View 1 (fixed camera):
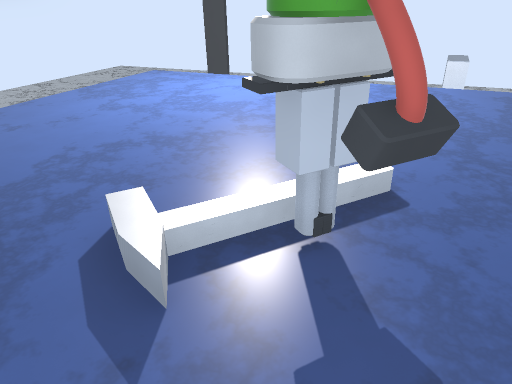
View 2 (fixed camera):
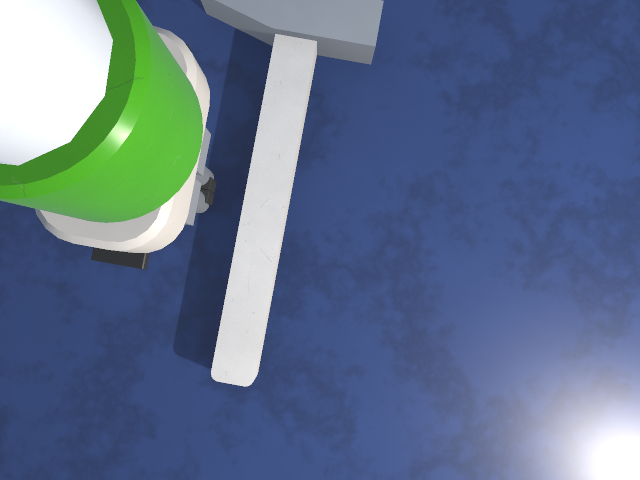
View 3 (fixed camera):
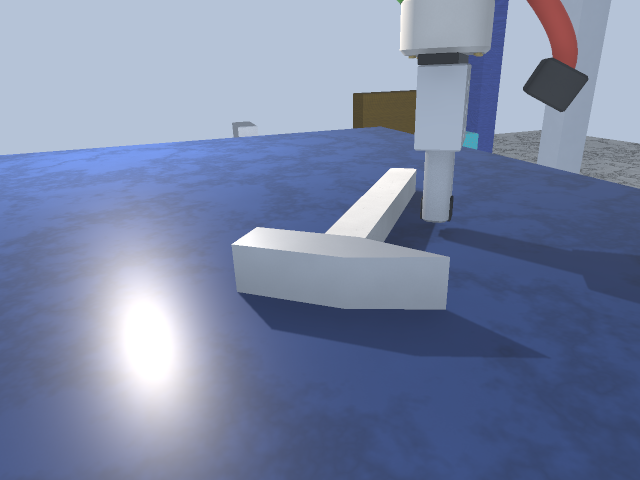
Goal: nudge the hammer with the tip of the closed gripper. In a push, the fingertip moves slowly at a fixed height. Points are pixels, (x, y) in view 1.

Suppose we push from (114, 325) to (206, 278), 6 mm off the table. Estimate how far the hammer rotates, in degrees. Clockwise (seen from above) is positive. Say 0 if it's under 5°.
-32
